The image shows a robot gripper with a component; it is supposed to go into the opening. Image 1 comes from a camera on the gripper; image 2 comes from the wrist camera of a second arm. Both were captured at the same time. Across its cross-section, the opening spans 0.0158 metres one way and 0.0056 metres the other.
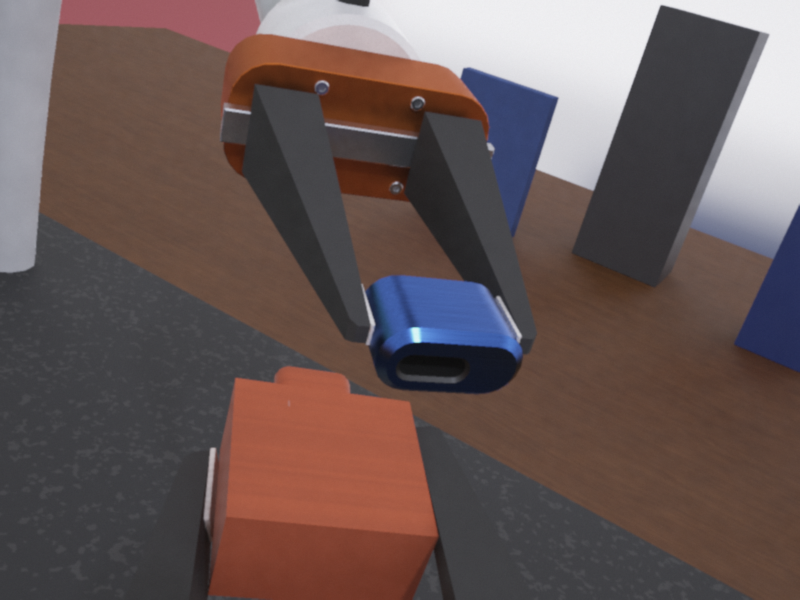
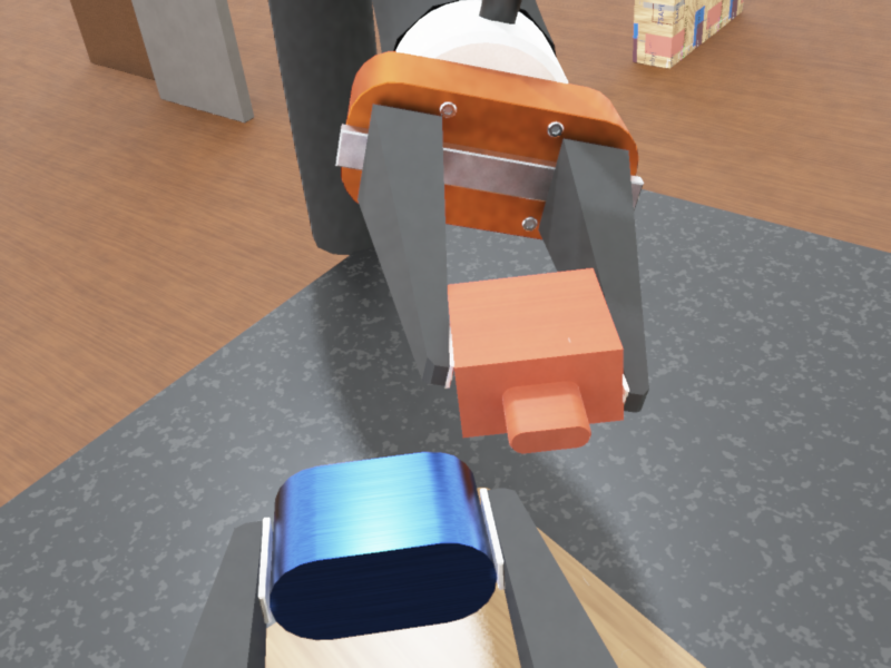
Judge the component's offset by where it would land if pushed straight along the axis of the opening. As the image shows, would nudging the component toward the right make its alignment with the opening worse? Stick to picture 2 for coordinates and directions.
Yes

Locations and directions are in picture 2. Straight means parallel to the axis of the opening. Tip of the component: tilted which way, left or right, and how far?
5° to the left

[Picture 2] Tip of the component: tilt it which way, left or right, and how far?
5° to the right
